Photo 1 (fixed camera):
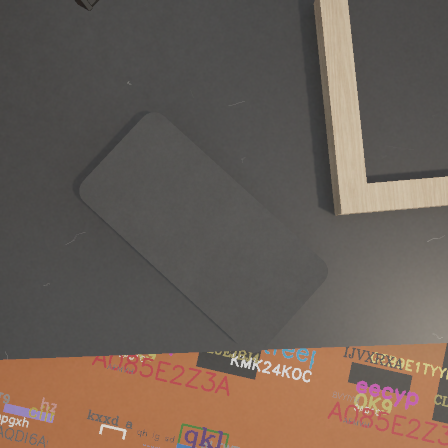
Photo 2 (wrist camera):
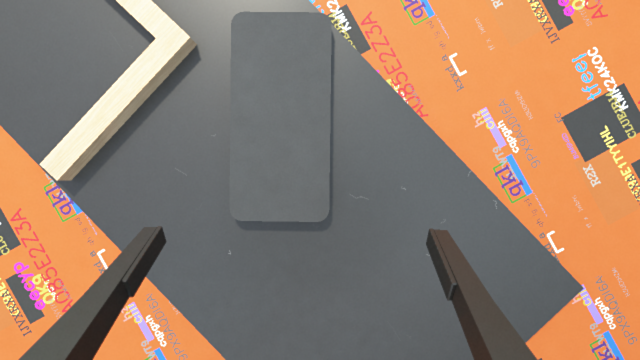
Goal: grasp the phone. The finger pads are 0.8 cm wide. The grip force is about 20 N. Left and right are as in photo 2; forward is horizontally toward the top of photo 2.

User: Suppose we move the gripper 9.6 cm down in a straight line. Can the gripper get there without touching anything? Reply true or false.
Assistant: true
